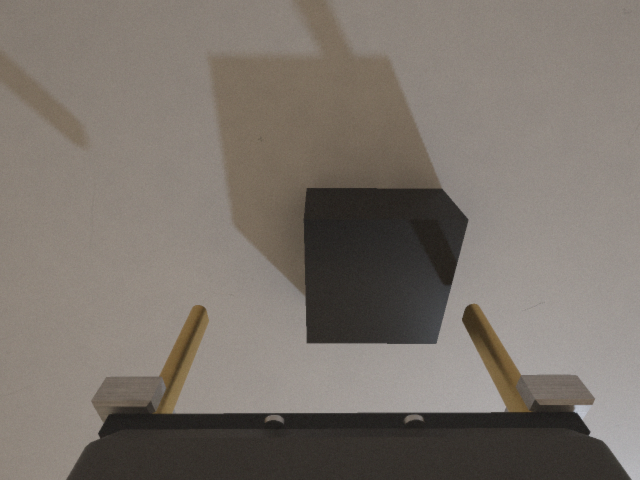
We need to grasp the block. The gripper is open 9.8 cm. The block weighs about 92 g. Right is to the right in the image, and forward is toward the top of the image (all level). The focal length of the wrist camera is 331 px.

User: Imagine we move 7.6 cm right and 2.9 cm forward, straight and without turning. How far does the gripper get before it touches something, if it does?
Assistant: All the way

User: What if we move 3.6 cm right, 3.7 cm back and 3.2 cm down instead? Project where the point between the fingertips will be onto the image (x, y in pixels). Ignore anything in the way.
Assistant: (400, 325)

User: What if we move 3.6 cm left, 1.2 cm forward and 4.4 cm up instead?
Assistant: (200, 403)
